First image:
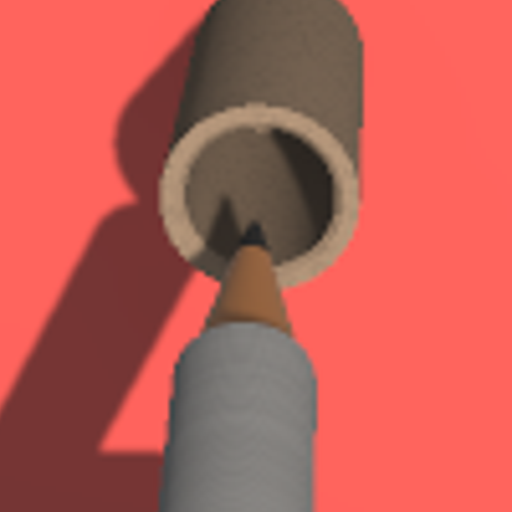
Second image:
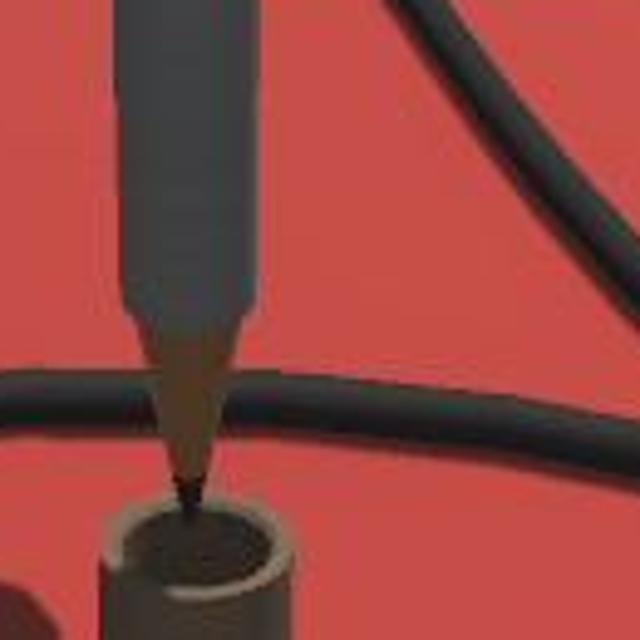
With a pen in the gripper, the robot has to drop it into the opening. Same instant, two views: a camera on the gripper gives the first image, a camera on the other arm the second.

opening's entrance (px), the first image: (259,200)
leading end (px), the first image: (254,226)
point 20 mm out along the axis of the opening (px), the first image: (246,301)
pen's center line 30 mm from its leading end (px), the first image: (241,438)
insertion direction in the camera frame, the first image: [0.02, -0.45, 0.89]
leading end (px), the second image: (189,521)
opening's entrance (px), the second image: (196,542)
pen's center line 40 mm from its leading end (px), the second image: (187,104)
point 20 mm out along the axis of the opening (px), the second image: (196,332)
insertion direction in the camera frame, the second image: [-0.03, 0.87, 0.49]
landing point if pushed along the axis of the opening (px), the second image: (189,549)
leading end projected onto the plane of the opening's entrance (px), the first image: (256,213)
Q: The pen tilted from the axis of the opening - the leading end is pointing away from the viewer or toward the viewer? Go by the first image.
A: toward
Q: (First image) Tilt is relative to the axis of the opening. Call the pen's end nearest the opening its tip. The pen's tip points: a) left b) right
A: a
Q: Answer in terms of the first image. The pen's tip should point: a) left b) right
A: b
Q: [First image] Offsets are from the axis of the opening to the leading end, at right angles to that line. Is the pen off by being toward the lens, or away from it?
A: Away from the lens, 1 mm.
